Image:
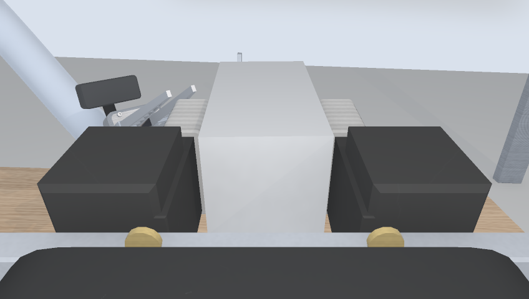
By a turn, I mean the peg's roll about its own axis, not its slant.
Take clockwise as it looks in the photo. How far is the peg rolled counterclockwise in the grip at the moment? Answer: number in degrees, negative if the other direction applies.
0.0
